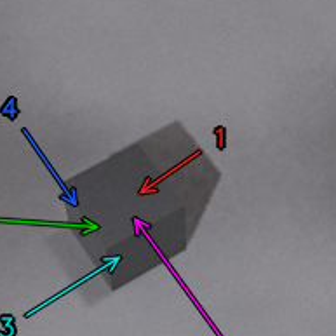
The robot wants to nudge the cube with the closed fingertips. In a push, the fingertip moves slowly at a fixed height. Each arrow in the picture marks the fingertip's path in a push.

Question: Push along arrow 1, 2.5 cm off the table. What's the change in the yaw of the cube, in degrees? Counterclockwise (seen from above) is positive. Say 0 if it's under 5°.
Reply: 0
